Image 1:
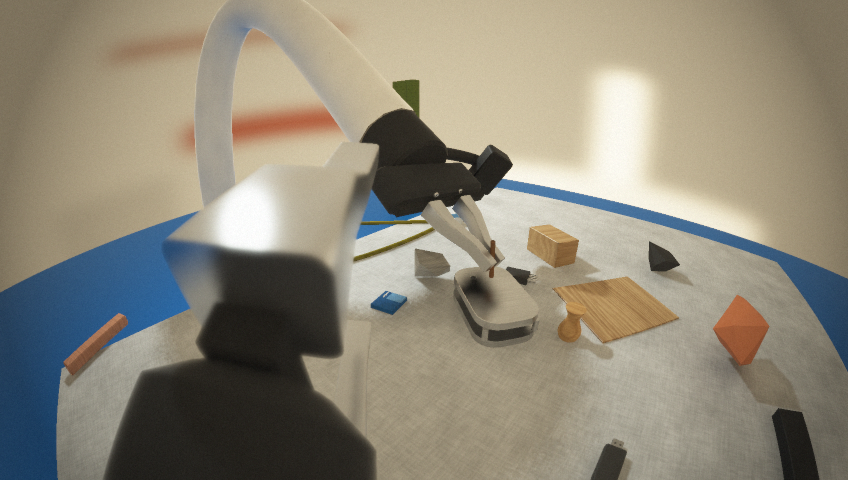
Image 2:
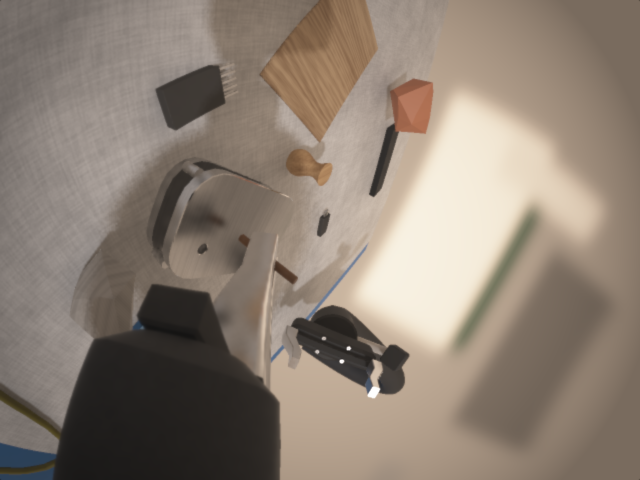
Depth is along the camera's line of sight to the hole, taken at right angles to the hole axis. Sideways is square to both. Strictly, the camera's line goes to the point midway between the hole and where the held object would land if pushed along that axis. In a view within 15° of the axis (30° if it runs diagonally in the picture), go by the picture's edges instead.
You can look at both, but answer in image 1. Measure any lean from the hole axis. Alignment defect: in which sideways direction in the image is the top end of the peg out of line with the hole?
Left

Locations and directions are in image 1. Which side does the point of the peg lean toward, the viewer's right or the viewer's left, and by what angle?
The viewer's right, 3°

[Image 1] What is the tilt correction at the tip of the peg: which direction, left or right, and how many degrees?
Left, 3°

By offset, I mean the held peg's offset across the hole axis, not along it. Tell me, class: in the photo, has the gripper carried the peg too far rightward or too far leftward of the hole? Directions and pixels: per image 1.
It has carried it too far rightward.

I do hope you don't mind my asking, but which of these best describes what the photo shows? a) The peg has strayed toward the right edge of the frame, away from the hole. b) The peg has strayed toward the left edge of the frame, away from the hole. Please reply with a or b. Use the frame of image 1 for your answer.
a

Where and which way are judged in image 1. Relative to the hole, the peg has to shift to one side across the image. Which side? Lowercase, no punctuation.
left

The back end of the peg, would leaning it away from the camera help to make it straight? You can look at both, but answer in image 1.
Yes

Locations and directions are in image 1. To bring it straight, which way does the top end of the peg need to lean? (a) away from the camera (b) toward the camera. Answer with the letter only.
a

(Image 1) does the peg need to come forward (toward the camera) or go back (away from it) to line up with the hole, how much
back, 9.6 mm

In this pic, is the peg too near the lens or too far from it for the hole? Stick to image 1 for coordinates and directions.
Too near
